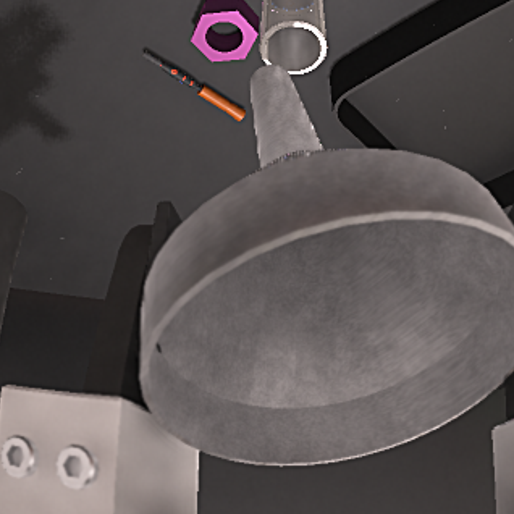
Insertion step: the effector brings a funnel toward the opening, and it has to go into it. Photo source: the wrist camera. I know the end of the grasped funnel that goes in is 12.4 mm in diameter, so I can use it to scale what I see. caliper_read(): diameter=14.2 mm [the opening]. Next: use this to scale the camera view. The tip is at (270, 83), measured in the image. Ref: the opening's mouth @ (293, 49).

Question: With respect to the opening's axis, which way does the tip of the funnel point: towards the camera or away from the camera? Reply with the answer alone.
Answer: Away

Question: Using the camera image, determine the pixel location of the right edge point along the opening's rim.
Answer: (321, 50)

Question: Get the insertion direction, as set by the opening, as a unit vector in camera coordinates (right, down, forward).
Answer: [-0.07, -0.84, 0.54]

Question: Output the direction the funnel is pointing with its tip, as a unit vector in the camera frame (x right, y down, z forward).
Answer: [-0.22, -0.66, 0.72]

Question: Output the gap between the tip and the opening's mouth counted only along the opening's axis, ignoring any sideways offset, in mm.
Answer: 11.6 mm

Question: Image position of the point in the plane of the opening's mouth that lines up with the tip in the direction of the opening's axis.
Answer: (271, 55)

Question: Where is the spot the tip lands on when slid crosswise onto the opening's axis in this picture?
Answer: (293, 78)
